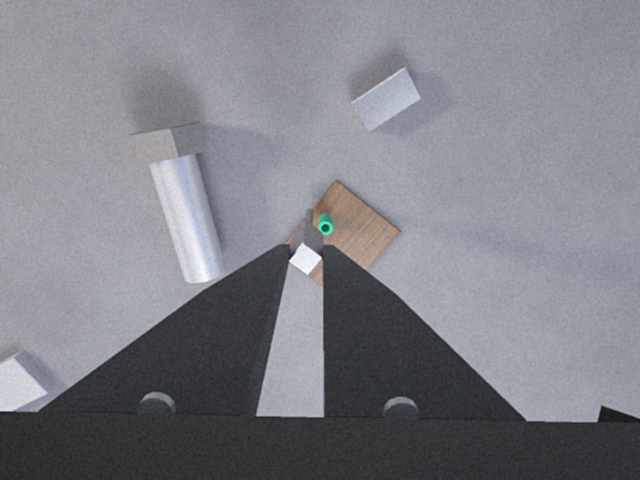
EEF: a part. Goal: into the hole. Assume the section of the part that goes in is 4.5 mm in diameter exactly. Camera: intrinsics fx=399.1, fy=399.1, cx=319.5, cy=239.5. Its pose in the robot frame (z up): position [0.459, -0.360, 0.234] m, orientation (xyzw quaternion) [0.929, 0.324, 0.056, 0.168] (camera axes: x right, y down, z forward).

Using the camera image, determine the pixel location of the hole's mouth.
(325, 228)
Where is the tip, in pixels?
(309, 212)
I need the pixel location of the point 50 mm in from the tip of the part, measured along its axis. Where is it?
(306, 246)
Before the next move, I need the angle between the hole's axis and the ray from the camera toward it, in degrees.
19 degrees
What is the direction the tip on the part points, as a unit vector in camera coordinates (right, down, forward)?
[0.00, -0.35, 0.93]
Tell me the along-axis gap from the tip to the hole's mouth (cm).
0.81 cm
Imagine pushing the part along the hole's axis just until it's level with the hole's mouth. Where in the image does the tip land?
(309, 208)
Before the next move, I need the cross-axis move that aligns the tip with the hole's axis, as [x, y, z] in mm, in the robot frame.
[14.3, -3.9, 0.0]
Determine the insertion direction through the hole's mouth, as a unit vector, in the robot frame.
[0.00, 0.00, -1.00]
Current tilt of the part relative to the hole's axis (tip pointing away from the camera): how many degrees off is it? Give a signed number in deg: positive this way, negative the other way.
0
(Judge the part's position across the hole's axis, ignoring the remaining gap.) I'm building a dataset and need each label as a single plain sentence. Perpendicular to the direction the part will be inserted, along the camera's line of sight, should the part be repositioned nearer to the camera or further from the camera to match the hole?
It should be repositioned further from the camera.
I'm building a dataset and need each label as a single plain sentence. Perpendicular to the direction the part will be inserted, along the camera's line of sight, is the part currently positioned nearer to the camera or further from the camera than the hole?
It is positioned nearer to the camera.
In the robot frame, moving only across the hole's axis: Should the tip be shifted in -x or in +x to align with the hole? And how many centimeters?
+x, 1.43 cm
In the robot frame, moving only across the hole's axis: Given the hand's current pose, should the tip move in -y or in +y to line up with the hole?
-y
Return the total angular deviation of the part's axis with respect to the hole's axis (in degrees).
0 degrees
